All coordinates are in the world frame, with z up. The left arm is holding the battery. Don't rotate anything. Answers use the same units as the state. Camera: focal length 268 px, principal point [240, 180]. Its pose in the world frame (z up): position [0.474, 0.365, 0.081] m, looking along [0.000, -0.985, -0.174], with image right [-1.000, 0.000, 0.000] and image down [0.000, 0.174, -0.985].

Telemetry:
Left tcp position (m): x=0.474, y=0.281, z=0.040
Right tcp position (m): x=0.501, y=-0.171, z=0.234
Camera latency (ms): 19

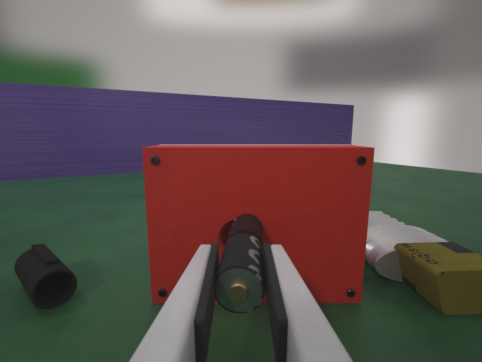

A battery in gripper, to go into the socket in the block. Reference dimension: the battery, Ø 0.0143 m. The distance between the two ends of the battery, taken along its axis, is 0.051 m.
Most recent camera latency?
19 ms
